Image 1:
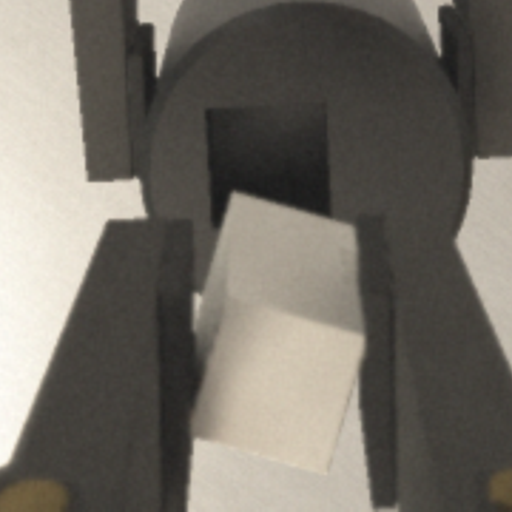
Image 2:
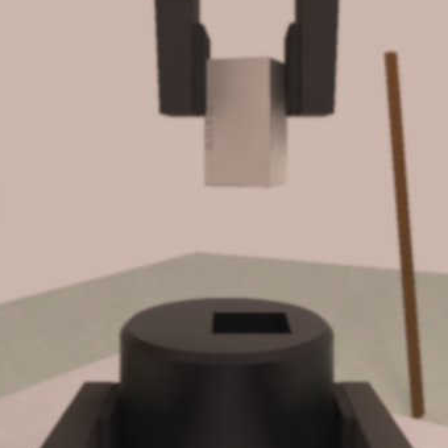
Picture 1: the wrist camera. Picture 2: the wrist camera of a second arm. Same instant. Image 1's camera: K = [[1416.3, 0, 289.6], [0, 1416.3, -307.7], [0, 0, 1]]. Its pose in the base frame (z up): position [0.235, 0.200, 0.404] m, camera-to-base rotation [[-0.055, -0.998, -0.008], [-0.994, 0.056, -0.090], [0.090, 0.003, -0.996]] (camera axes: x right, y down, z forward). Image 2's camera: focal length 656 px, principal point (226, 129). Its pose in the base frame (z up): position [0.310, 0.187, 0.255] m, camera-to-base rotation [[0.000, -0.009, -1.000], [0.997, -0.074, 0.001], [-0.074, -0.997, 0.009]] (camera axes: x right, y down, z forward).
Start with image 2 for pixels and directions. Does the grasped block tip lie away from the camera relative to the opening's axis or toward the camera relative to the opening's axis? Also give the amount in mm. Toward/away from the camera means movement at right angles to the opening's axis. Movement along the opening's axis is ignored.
away, 1.5 mm

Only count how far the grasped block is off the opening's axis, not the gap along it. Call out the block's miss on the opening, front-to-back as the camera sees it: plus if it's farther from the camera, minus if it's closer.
+1.5 mm

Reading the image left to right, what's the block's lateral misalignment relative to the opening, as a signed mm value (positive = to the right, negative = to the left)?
-0.7 mm

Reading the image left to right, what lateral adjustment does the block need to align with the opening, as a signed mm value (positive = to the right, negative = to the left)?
+0.7 mm

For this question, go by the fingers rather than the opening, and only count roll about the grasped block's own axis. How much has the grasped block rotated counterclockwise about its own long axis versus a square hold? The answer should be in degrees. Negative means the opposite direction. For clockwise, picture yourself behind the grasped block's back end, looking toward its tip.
-17

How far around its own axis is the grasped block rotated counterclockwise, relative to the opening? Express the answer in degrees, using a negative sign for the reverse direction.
-20

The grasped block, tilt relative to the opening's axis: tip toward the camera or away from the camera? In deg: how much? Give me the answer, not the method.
0 degrees
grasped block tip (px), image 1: (275, 267)
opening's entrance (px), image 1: (268, 165)
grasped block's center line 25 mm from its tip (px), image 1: (277, 377)
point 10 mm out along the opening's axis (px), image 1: (268, 192)
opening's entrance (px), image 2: (250, 322)
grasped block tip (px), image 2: (247, 184)
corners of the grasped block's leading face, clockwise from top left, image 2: (204, 185), (227, 181), (287, 183), (269, 187)
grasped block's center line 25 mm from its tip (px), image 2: (247, 68)
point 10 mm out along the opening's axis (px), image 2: (250, 275)
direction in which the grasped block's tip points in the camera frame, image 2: [0.00, 1.00, -0.02]
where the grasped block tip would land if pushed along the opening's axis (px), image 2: (247, 320)
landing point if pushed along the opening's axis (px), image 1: (274, 176)

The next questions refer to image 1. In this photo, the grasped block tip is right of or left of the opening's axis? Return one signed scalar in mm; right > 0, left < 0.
0.7
